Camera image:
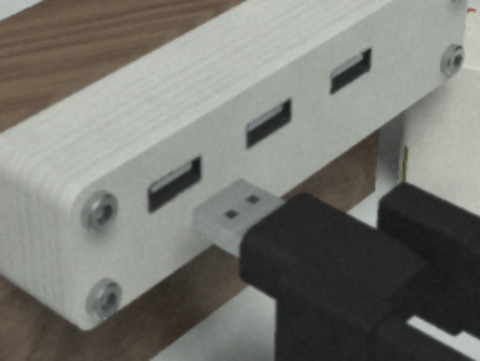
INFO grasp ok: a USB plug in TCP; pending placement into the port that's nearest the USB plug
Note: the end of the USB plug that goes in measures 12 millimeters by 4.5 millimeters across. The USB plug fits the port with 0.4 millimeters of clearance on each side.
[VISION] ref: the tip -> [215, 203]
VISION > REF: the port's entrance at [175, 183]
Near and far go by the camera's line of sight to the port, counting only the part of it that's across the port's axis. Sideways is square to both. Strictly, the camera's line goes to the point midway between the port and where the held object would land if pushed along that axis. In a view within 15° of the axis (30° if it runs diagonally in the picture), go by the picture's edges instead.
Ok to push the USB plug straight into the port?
Yes. It's lined up and straight, so guide it straight in.
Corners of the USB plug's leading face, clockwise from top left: [190, 209], [239, 176], [239, 198], [190, 231]
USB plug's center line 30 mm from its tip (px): [365, 285]
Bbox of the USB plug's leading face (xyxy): [190, 176, 239, 231]
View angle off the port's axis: 56°
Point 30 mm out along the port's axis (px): [317, 261]
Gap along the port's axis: 9.0 mm
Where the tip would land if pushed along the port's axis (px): [175, 181]
